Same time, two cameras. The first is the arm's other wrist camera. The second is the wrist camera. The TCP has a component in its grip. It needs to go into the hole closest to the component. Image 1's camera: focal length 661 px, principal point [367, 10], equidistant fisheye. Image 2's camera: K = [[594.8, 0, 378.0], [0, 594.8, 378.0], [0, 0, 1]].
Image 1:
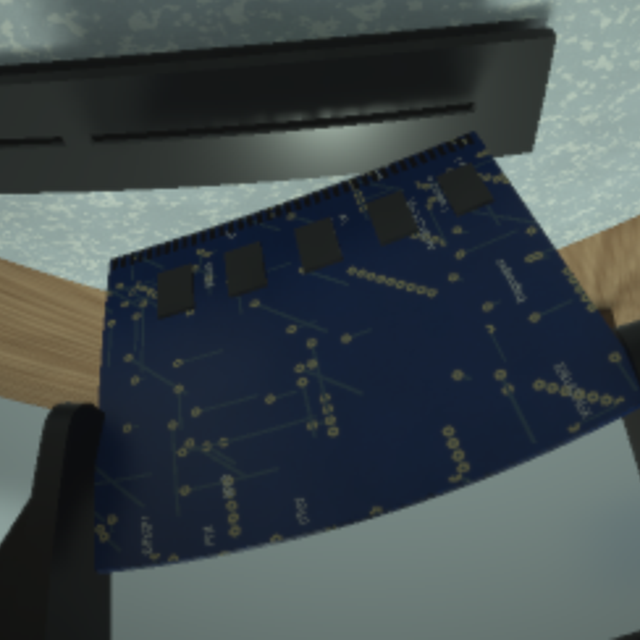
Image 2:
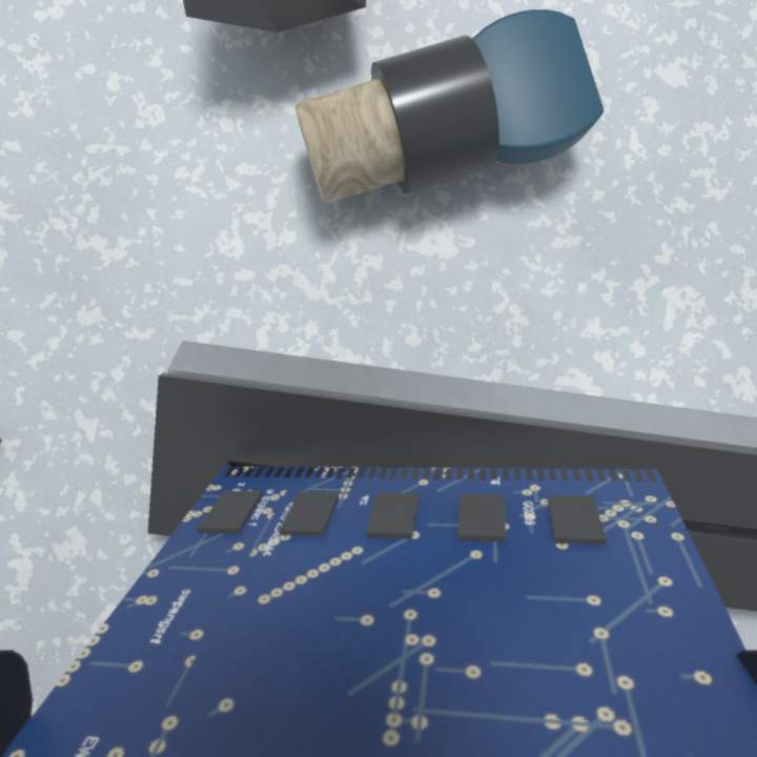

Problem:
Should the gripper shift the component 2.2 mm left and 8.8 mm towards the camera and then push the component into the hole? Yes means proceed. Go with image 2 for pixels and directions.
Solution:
No. That move goes the wrong way. Swing the component's rear end 11.4° right and 10.5° towards the camera, pivoting on its leading end. Twist it 12.0° clockwise, as seen from its rear end. Shift the component 2.2 mm left and 8.8 mm away from the camera. Then guide it straight in.
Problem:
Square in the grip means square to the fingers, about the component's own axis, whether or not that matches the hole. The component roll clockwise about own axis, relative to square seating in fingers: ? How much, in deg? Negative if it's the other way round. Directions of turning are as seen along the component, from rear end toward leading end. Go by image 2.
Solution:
-5.3
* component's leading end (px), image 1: [289, 203]
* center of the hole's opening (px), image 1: [278, 127]
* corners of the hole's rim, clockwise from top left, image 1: [96, 136], [467, 104], [466, 111], [99, 143]
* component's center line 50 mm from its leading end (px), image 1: [339, 413]
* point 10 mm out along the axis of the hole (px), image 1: [279, 165]
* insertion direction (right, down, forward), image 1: [-0.11, -0.60, 0.79]
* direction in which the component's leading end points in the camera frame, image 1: [-0.23, -0.38, 0.90]
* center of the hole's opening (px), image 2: [418, 492]
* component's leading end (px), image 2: [426, 471]
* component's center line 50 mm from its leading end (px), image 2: [383, 714]
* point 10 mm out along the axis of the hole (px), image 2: [422, 511]
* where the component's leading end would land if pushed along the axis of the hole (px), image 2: [421, 450]
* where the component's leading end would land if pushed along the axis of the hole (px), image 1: [287, 155]
